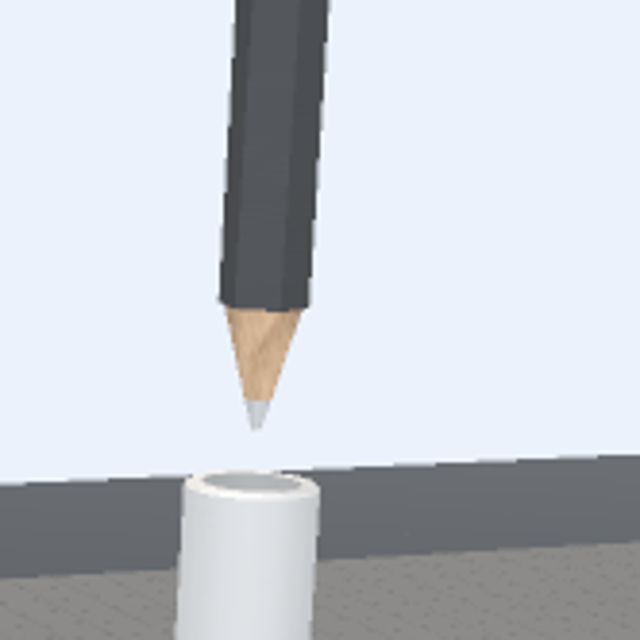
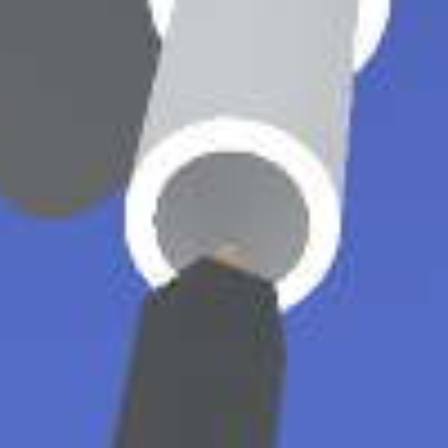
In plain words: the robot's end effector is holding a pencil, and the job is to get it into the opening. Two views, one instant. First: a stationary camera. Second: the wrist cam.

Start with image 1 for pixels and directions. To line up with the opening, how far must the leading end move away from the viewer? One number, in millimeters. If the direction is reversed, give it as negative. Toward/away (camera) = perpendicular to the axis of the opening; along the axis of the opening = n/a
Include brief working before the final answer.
Image 1: leading end at x=256, y=429, opening at x=252, y=482
Image 2: leading end at x=227, y=252, opening at x=231, y=223
Let g be the gap along the axis, d the offset away from image 1's camera, and s the offset to the right in image 1
s ≈ 0.0 mm
In image 1 it looks 4.6 mm out along the axis: 0.98 g + 0.18 d = 4.6
In image 2 it looks 0.0 mm across the axis (right is positive): -0.9 d - 0.44 s = 0.0
Solving: g = 4.7 mm, d = 0.0 mm
Answer: 0.0
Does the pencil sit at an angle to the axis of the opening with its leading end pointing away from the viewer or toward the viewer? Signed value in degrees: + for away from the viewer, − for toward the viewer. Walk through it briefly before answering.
If it were straight, the pencil would be seen about 80° from end-on
It's seen about 80° from end-on
Its tail end leans 80 - 80 = 0°
Answer: 0
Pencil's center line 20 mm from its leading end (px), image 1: x=270, y=200
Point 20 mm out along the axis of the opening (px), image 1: x=266, y=254
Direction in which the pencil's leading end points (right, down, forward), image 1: [-0.04, 0.94, 0.34]
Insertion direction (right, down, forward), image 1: [-0.04, 0.94, 0.34]
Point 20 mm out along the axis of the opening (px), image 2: x=210, y=358
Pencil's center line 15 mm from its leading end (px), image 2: x=210, y=355
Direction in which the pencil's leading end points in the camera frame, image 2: [0.00, -0.36, 0.93]
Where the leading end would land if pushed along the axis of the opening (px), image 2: x=231, y=222
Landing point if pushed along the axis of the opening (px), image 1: x=252, y=482
